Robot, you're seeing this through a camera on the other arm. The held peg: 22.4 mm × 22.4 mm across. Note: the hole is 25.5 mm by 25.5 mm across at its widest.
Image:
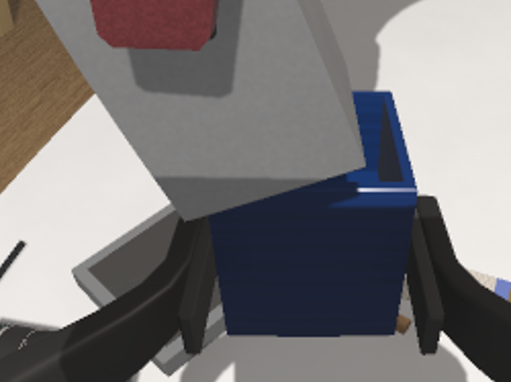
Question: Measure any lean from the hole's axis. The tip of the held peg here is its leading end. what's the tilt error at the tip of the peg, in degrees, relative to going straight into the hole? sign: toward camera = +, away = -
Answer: -5°
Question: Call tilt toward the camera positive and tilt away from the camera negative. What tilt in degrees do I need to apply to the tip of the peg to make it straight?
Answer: +5°
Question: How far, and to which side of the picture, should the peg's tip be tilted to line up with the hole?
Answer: 21° to the left
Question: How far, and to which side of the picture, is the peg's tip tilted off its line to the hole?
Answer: 21° to the right
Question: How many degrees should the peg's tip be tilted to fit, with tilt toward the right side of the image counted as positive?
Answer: -21°
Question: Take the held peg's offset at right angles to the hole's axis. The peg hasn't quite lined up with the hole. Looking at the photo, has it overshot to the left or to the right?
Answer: It has overshot to the left.
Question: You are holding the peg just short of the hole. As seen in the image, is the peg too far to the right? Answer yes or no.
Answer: No
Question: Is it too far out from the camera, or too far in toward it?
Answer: Too far in toward the camera, 13 mm.
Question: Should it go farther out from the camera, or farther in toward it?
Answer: Farther out from the camera, 13 mm.
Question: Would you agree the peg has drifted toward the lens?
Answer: Yes
